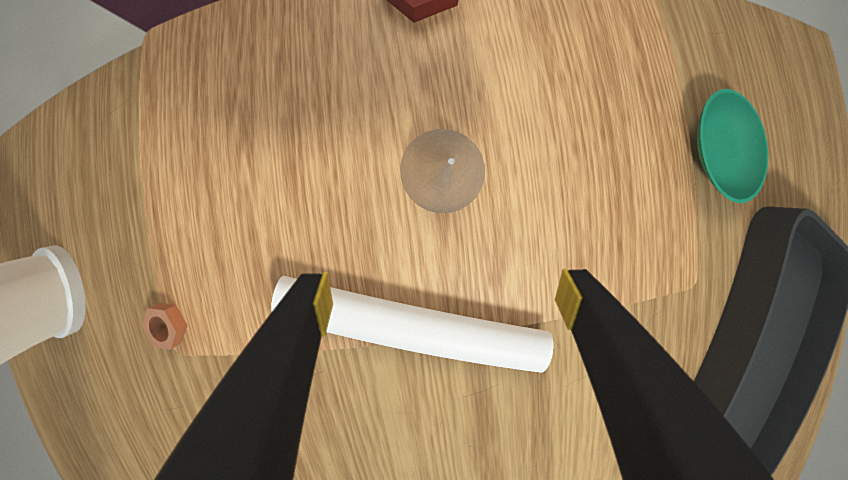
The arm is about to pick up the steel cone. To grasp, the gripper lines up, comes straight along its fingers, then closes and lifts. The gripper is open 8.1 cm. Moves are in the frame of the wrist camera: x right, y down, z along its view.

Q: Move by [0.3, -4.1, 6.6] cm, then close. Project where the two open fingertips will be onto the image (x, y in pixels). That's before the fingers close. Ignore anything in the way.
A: [368, 193] and [520, 193]

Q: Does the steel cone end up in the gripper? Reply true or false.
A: false

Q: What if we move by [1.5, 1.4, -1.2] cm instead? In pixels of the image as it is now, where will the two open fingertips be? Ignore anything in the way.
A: [368, 339] and [607, 328]

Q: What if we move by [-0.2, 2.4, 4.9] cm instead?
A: [352, 324] and [517, 321]

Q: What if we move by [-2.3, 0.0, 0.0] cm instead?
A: [269, 286] and [495, 285]
